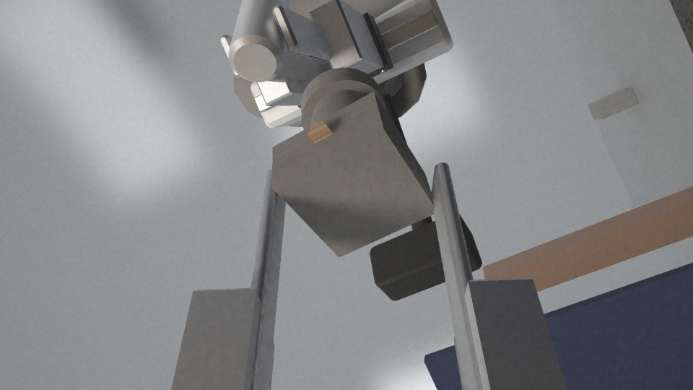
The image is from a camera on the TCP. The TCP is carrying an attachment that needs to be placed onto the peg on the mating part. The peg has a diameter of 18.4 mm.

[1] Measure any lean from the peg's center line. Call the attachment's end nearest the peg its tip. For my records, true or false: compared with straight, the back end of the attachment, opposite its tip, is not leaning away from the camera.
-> True
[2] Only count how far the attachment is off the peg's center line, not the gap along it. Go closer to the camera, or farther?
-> Closer.
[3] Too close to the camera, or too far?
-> Too far.
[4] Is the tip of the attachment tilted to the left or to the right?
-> The tip is tilted to the left.
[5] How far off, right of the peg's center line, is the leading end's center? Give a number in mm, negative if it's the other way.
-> 31.3
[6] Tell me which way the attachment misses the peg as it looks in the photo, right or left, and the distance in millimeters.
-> Right, 31.3 millimeters
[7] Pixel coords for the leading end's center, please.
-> (342, 104)
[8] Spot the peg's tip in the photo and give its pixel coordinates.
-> (255, 62)
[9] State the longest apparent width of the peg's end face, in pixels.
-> 44
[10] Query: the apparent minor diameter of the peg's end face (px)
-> 36
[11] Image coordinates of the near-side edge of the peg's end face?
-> (255, 43)
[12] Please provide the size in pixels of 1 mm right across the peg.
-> 3.0
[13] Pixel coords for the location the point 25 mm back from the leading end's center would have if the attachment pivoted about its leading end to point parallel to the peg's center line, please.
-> (342, 151)
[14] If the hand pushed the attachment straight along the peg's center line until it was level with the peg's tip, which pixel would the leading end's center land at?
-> (342, 101)
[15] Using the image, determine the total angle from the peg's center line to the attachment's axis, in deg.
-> 7.0
